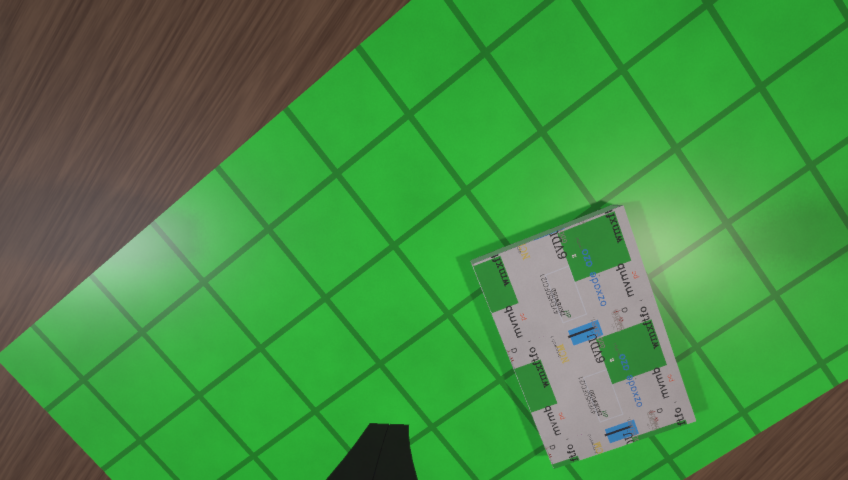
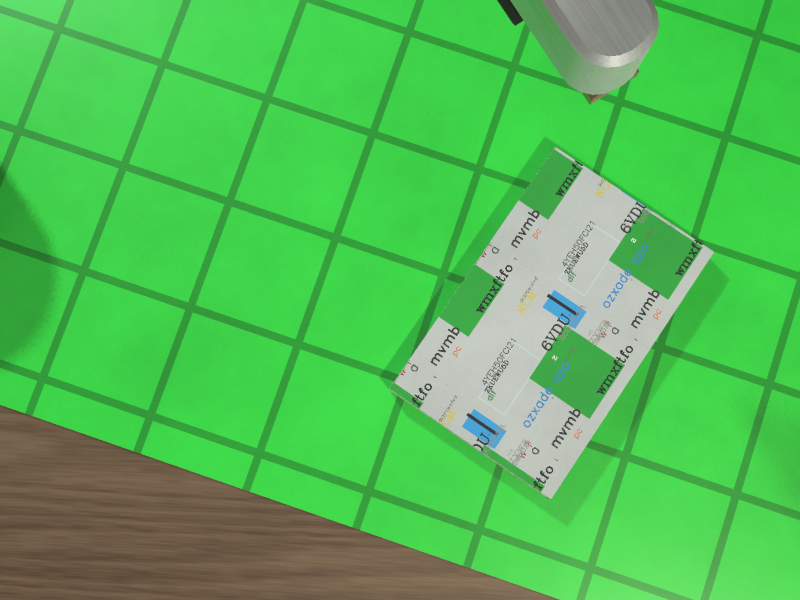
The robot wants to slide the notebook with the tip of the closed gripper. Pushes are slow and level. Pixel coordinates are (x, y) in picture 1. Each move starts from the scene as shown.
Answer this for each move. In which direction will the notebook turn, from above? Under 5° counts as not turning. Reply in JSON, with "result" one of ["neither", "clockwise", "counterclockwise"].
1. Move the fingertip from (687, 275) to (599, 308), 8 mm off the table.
{"result": "counterclockwise"}
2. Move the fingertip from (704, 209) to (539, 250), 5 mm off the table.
{"result": "counterclockwise"}
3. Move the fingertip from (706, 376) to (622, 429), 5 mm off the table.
{"result": "clockwise"}
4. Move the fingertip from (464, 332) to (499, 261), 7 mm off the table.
{"result": "clockwise"}
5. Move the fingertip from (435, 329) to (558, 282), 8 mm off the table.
{"result": "clockwise"}
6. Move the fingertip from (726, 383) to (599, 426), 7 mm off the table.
{"result": "clockwise"}
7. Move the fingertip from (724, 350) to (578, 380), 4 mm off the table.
{"result": "clockwise"}
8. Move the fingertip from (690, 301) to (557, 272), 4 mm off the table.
{"result": "counterclockwise"}
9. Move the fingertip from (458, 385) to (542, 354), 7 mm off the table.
{"result": "neither"}
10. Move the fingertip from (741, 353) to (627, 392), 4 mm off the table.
{"result": "clockwise"}
